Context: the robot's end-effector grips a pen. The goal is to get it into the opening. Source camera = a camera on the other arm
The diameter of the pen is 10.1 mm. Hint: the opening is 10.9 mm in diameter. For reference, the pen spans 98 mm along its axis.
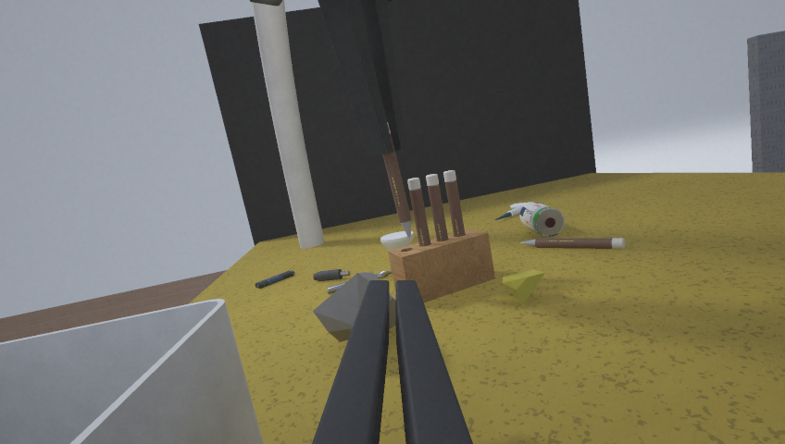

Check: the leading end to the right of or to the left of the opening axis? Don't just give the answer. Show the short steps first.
Leading end at (410, 241), opening at (407, 249)
Gap along the axis ≈ 7.3 mm
Pushed straight in, it lands at (412, 249)
Its miss has a component of 5.1 px to the right
Scale that way ≈ 1.19 px/mm
Offset = 5.1 / 1.19 = 4.3 mm
Final answer: Right
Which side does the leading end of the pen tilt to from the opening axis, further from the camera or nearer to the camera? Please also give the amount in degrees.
Further, 4°
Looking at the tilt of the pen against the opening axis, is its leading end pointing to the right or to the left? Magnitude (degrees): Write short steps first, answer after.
Leading end at (410, 241)
50 mm back along its center line: (396, 183)
If it were straight, that would be at (399, 182)
The difference has a component of 3.5 px to the left
At about 1.24 px/mm, that's 3.5 / 1.24 = 2.8 mm
Its tail end leans asin(2.8 / 50) = 3° that way, so its leading end points to the right
Final answer: Right, 3°
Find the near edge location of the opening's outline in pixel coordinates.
(407, 251)
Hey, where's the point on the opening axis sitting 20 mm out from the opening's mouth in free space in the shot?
(402, 226)
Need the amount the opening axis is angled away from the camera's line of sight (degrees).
77°
